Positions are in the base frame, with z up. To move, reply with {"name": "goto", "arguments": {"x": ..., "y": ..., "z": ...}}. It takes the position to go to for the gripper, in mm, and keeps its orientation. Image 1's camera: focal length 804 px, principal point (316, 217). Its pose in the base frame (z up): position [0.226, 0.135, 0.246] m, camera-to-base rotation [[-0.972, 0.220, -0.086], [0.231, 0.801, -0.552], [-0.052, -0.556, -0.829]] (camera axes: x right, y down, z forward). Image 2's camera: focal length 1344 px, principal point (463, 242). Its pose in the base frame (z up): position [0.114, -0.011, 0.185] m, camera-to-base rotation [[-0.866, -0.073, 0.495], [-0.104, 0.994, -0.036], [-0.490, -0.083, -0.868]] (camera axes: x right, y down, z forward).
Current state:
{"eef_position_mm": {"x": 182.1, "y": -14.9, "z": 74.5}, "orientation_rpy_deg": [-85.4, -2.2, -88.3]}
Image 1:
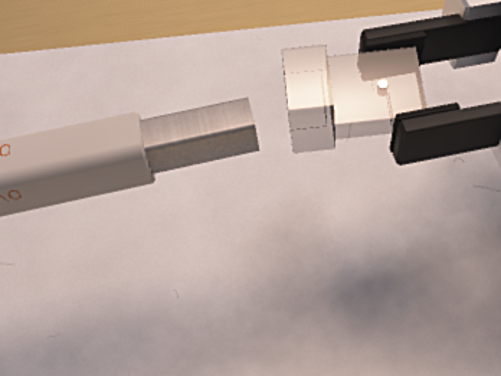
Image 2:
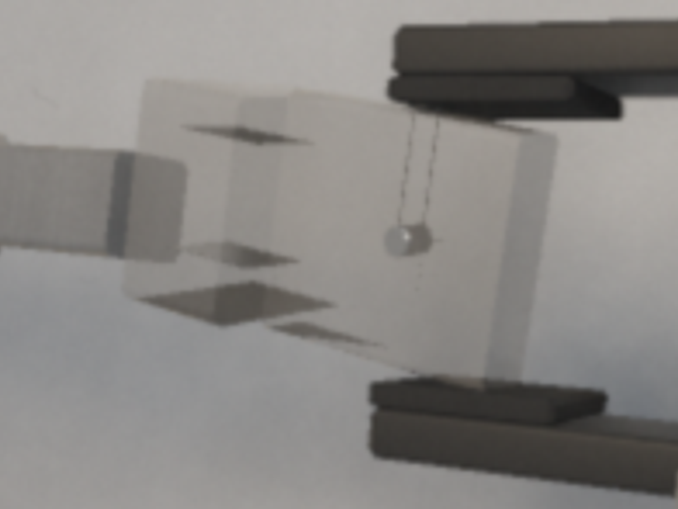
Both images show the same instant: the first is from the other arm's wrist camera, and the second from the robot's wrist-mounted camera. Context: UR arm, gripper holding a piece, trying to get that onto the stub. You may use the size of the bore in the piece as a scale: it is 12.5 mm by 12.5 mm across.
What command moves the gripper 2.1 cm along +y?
{"name": "goto", "arguments": {"x": 182.1, "y": 6.1, "z": 74.5}}
